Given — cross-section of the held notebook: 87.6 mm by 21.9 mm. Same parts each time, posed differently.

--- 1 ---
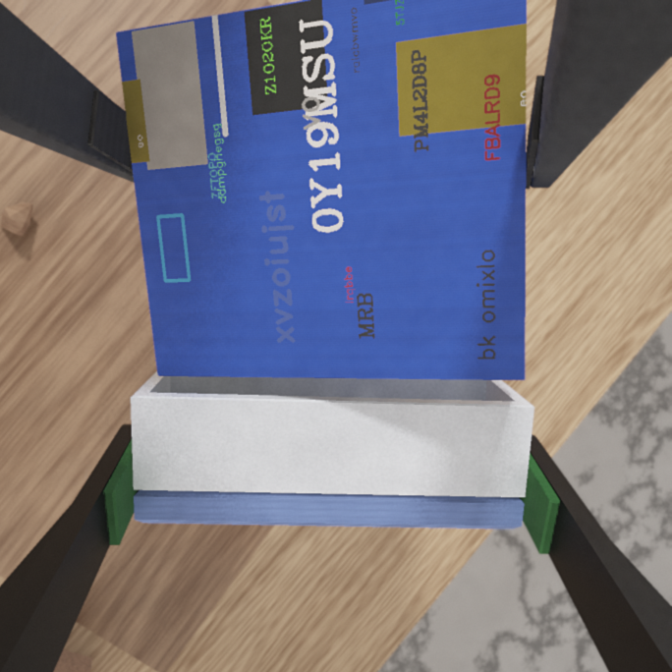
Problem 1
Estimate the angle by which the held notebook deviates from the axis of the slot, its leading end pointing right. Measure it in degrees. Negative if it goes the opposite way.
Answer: +6
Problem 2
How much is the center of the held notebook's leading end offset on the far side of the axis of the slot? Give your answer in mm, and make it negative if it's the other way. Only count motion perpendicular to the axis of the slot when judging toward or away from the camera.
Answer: -9.8
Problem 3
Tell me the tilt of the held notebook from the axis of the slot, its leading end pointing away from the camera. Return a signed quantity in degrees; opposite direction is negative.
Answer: +1
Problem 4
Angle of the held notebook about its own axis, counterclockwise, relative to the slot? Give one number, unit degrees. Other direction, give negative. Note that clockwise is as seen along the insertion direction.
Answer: -18
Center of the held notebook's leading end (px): (337, 366)
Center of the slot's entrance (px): (331, 384)
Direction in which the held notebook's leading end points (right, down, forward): [0.06, 0.98, 0.21]
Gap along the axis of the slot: 7.1 mm

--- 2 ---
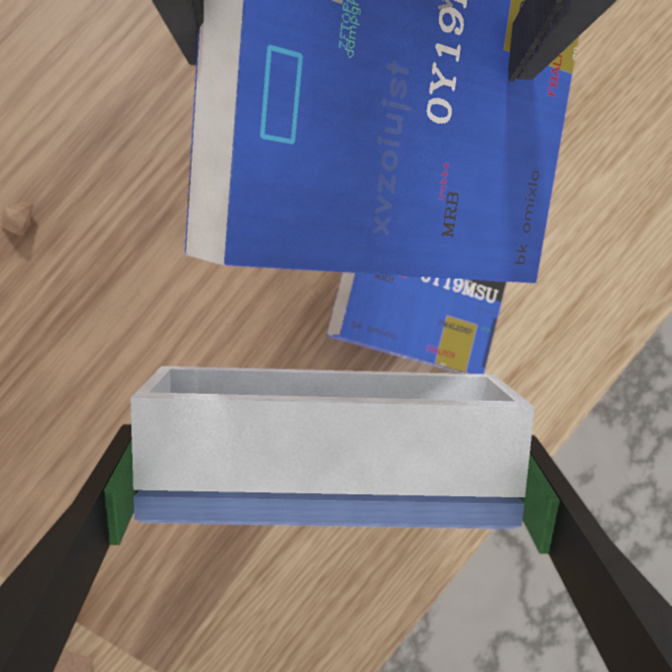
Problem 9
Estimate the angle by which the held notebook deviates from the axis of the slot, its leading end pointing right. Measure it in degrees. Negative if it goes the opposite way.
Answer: -4
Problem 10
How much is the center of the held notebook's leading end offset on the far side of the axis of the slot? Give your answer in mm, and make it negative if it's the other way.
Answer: -10.8
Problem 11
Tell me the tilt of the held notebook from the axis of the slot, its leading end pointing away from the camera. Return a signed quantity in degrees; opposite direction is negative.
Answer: 0
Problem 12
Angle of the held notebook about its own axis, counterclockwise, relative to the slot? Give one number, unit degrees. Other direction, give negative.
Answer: +31
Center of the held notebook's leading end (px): (377, 270)
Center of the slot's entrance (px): (331, 384)
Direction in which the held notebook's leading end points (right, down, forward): [-0.10, 0.98, 0.19]
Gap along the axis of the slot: 31.2 mm

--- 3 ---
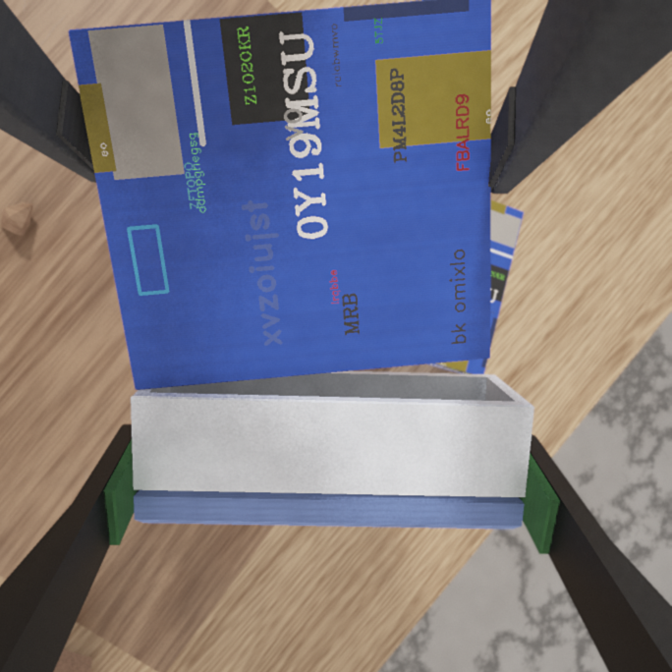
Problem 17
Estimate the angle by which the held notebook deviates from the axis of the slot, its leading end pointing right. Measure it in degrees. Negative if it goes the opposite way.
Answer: +6
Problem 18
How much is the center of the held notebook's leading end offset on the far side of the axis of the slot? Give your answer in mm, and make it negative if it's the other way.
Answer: -0.4
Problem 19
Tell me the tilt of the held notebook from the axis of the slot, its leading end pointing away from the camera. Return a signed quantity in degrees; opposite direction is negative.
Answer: +7
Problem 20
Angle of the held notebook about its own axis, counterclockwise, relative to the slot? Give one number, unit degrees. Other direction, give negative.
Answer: 0
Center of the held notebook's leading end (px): (312, 360)
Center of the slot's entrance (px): (331, 384)
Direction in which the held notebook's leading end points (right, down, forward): [0.08, 0.95, 0.31]
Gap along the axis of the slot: 6.4 mm

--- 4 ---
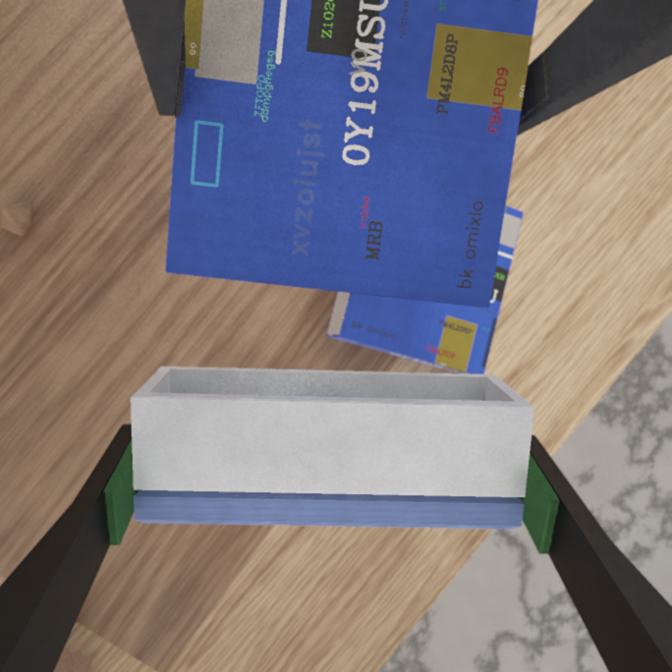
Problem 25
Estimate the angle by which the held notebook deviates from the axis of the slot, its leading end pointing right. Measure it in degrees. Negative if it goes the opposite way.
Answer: -5
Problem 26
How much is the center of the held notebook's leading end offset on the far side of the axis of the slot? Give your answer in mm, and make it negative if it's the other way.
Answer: +17.8
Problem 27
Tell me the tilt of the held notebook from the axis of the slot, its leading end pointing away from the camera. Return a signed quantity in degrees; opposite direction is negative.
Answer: -2
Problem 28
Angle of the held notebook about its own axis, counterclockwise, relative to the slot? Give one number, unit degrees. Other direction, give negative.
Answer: 0
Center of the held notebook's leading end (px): (327, 287)
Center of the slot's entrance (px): (331, 384)
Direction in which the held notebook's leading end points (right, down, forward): [-0.11, 0.98, 0.17]
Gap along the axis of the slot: 23.8 mm

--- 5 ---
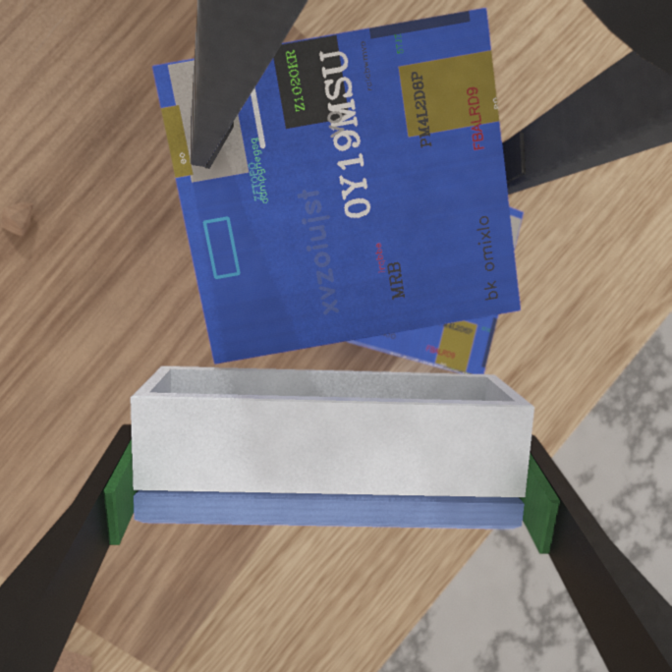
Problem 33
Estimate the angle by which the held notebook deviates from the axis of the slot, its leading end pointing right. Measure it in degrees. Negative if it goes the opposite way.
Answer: +12
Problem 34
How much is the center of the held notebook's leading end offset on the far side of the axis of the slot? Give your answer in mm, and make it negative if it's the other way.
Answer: +23.7
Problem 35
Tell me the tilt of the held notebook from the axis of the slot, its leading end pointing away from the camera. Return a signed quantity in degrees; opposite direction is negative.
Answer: 0
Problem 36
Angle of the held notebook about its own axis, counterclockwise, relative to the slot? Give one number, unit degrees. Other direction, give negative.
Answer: 0
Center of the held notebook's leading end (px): (363, 331)
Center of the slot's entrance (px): (331, 384)
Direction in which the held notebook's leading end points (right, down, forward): [0.17, 0.97, 0.18]
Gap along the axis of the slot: 10.3 mm

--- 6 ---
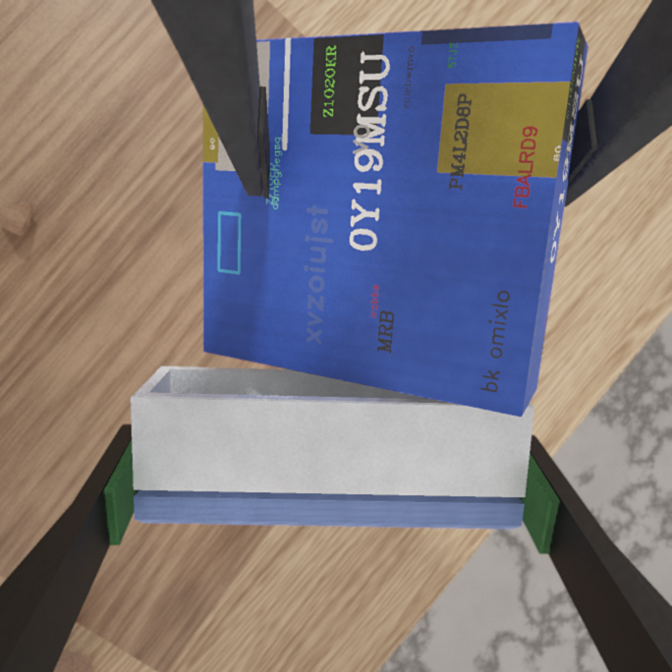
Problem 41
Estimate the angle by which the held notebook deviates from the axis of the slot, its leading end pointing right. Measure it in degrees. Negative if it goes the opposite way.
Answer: -1
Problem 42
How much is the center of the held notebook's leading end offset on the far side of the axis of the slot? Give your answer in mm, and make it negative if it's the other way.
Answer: +2.7
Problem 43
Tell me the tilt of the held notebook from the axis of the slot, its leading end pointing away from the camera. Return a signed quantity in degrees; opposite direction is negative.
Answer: +4
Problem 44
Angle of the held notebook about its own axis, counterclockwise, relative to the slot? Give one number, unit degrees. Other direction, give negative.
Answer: -28
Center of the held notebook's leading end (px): (360, 370)
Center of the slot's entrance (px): (331, 384)
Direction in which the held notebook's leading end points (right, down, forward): [-0.05, 0.96, 0.26]
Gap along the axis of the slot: 3.4 mm
